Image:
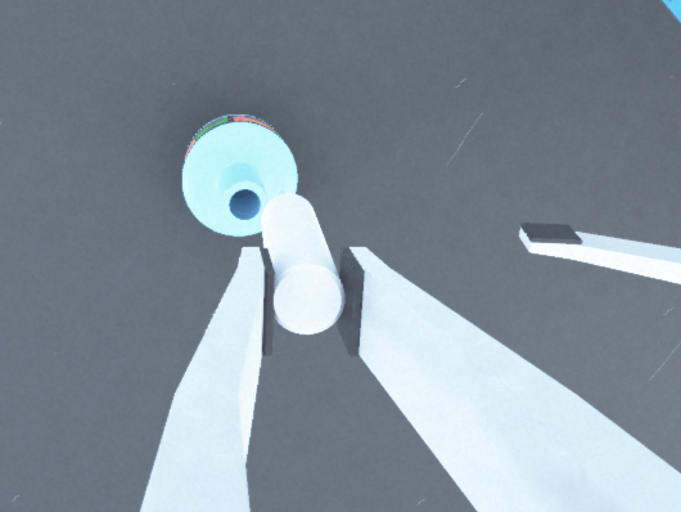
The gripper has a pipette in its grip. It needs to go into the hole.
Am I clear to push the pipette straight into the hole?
No. Swing the pipette's tail end 3 deg right, pivoting on its tip. Move the pipette 13 mm left and 7 mm down in the image. Then slide it straight in.
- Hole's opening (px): (244, 204)
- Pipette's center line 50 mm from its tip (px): (289, 226)
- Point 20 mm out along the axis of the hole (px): (247, 217)
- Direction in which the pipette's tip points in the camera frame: [0.09, -0.29, 0.95]
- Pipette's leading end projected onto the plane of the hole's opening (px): (279, 186)
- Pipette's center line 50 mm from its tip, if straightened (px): (297, 226)
